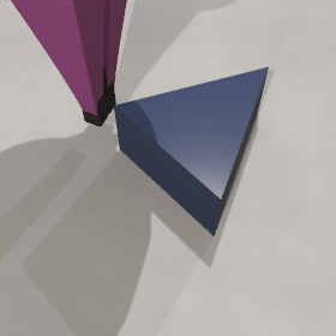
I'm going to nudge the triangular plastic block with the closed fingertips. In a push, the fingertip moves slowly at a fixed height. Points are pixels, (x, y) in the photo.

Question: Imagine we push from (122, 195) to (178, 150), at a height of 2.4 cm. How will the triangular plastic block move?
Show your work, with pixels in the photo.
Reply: In the photo, it goes mostly right.
The center of mass is at (199, 141). Projected to the push's height, it's at (200, 131).
The push's line passes through the center of mass.
Pushing right, through the center of mass, slides it with almost no turn.
Answer: It slides along with almost no turn.
